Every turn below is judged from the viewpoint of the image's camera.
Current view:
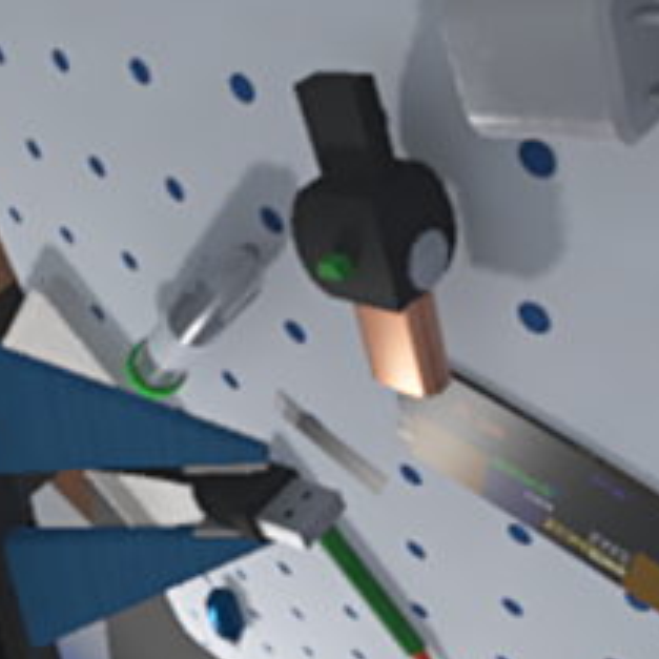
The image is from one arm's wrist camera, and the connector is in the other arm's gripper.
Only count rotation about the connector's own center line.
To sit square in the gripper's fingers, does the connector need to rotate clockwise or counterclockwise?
clockwise

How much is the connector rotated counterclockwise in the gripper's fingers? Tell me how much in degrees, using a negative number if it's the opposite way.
+20.3
